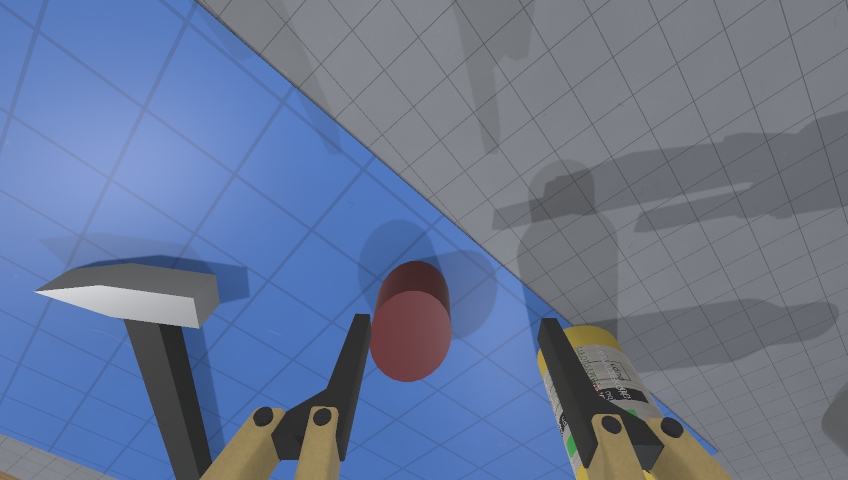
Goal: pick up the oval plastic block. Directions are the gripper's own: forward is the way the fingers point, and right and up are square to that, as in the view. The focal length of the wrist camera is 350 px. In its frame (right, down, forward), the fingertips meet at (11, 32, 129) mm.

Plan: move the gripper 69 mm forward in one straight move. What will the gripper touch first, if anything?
The table

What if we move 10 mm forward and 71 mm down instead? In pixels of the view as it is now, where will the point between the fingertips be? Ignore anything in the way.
(446, 422)
